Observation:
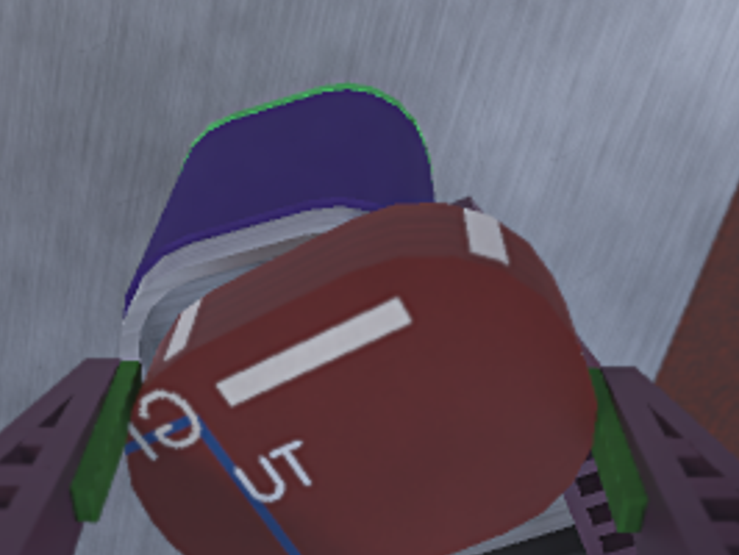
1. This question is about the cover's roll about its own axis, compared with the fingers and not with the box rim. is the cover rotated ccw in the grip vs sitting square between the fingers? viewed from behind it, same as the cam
yes
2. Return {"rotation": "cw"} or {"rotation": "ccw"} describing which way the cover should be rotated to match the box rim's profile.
{"rotation": "cw"}
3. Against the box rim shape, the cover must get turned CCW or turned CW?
CW
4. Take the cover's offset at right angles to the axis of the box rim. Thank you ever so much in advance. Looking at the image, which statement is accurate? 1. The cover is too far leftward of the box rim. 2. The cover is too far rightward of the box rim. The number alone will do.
2
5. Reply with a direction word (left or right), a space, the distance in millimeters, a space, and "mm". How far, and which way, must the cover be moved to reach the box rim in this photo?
left 10.0 mm
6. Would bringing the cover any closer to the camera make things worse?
Yes
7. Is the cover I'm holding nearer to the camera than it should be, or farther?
It's nearer than it should be.
